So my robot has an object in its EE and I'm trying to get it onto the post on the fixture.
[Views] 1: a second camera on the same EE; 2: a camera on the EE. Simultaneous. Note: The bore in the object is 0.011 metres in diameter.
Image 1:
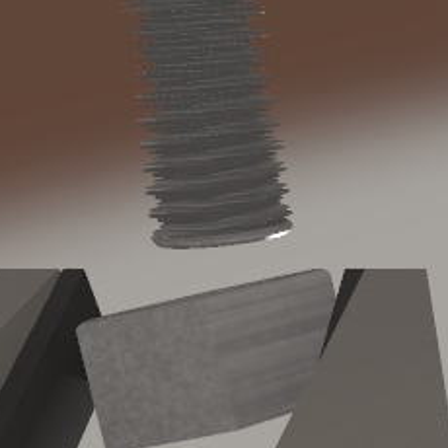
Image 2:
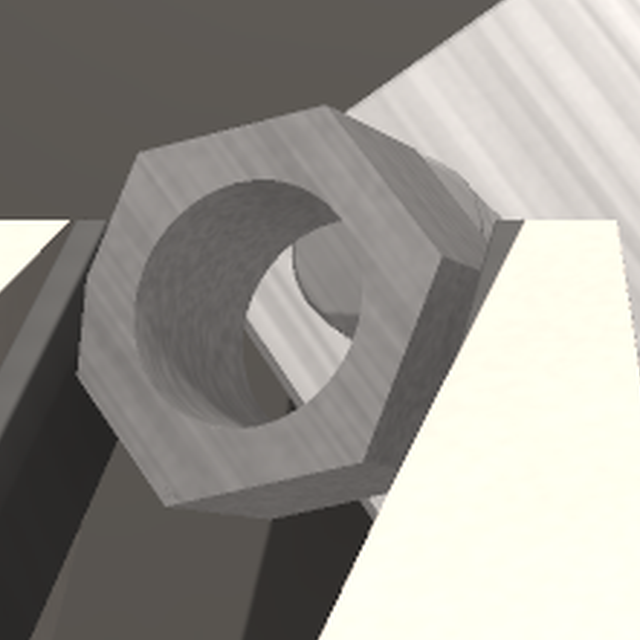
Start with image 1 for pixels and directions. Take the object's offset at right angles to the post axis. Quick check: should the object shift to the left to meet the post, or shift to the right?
It should shift to the right.
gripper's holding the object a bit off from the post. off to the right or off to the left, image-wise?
to the left
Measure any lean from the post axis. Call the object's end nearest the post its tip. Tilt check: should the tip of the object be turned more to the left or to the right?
right
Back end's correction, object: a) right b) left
b
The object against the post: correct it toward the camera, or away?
away
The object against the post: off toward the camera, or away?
toward the camera
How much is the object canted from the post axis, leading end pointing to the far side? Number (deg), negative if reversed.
8
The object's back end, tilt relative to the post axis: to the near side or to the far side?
Near side
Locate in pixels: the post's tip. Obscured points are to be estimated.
(224, 237)
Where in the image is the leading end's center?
(205, 294)
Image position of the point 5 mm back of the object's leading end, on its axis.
(222, 365)
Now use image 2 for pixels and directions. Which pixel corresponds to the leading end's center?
(347, 332)
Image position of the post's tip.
(384, 240)
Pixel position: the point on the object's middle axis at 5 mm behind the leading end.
(290, 315)
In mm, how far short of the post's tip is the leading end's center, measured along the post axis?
3 mm
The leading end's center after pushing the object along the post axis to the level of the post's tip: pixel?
(370, 348)
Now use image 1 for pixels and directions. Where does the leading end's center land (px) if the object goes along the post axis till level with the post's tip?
(199, 250)
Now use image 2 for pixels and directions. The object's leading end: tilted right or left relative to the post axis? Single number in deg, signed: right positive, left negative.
8
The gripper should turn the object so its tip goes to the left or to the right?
So the tip goes to the left.
